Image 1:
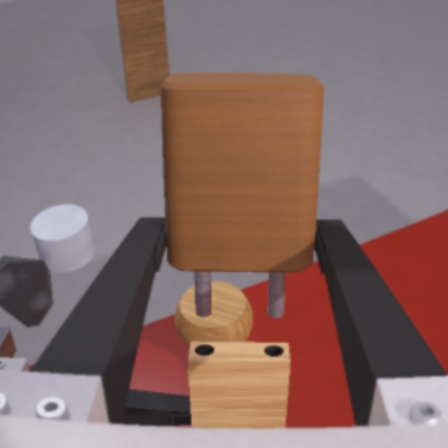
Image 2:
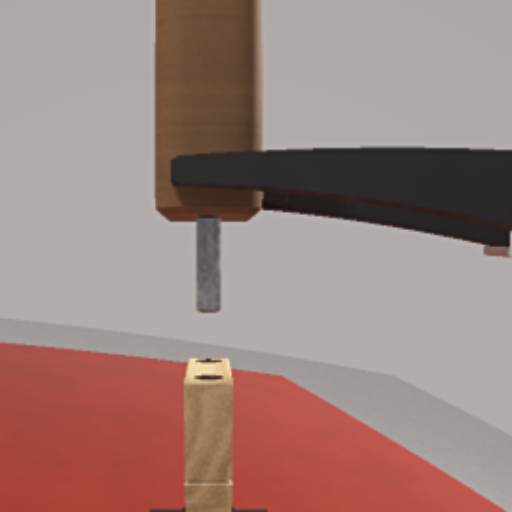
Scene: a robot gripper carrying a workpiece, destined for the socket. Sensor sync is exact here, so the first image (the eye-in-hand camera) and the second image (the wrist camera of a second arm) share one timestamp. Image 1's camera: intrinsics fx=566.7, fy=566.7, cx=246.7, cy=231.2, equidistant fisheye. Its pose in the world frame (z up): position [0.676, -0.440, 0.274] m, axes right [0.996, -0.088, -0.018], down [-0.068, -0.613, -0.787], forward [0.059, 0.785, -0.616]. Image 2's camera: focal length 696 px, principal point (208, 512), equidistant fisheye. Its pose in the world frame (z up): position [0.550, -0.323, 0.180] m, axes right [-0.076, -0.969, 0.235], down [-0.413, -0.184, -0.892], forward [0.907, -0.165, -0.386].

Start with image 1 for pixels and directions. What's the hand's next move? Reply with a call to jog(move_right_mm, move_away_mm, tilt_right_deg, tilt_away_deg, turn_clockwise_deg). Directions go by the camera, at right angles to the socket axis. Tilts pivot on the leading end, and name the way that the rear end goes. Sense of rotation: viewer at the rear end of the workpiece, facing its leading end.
jog(0.0, 0.0, 0, 0, 0)
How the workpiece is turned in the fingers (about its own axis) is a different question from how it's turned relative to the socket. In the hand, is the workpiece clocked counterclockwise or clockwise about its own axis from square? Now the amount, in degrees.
0 degrees
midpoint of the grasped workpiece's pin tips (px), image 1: (239, 314)
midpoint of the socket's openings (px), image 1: (239, 350)
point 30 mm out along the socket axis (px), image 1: (240, 253)
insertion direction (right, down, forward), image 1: [-0.02, 0.91, 0.41]
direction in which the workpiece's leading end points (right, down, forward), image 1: [-0.02, 0.91, 0.41]
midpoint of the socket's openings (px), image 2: (208, 368)
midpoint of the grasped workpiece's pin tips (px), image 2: (208, 307)
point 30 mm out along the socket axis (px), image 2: (208, 212)
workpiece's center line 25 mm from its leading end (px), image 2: (208, 176)
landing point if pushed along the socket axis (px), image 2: (208, 368)
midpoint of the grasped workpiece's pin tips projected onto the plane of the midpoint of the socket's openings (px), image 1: (239, 350)
